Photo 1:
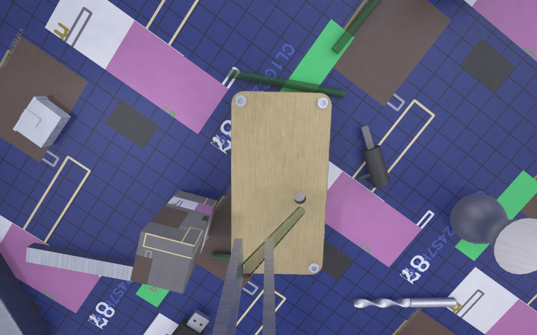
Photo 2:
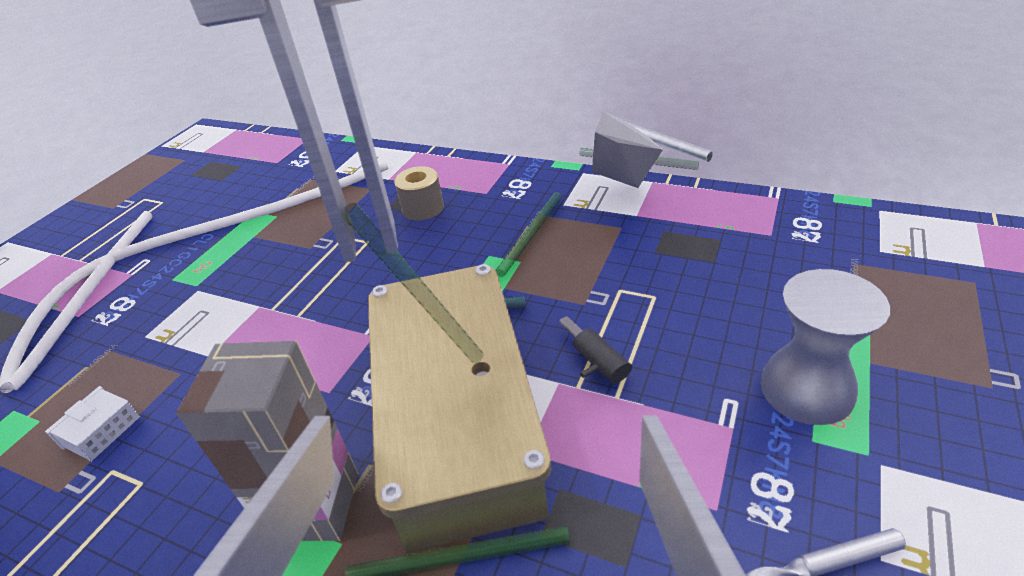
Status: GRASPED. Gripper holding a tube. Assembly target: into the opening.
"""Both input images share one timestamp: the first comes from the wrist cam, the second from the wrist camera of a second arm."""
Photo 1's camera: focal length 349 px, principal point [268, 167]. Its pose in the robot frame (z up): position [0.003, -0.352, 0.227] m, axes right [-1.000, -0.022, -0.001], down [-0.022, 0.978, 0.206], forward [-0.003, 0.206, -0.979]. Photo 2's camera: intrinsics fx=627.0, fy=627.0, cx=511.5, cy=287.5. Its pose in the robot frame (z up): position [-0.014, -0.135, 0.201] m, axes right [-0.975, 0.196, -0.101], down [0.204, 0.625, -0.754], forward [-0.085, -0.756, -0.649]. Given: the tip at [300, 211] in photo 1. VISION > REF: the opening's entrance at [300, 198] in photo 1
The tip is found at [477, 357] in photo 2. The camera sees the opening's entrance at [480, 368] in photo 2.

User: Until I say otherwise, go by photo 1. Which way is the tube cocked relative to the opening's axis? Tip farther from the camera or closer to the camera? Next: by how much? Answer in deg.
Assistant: farther, 6°
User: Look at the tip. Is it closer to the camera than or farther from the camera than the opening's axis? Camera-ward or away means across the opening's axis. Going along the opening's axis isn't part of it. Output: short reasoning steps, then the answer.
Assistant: Photo 1: tip at [300, 211], opening at [300, 198]
Photo 2: tip at [477, 357], opening at [480, 368]
Let g be the gap along the axis, d the offset away from photo 1's camera, and s the offset to the right in photo 1
s ≈ -1.8 mm
In photo 1 it looks 6.9 mm out along the axis: 0.3 g + 0.95 d + 0.01 s = 6.9
In photo 2 it looks 4.4 mm out along the axis: 0.68 g - 0.7 d + 0.23 s = 4.4
Solving: g = 11.0 mm, d = 3.8 mm
Final answer: farther
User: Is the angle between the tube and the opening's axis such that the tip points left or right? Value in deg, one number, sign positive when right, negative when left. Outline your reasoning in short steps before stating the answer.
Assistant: Tip at [300, 211]
50 mm back along its center line: [267, 246]
If it were straight, that would be at [311, 250]
The difference has a component of 40.8 px left
At about 2.36 px/mm, that's 40.8 / 2.36 = 17.3 mm
Its rear end leans asin(17.3 / 50) = 20° that way, so its tip points right
Final answer: +20
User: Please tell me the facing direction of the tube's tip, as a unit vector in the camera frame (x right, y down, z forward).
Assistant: [0.36, -0.19, 0.91]
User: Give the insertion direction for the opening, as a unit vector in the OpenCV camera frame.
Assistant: [0.00, -0.21, 0.98]
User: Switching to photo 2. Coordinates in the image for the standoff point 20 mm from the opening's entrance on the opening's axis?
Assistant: [473, 330]
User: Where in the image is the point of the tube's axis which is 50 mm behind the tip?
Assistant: [396, 264]
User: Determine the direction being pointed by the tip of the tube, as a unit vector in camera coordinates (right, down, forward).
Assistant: [0.45, 0.63, 0.64]
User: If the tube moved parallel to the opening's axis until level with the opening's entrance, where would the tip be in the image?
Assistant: [481, 377]
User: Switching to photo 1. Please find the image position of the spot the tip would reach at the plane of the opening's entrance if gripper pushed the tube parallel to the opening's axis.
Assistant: [298, 205]
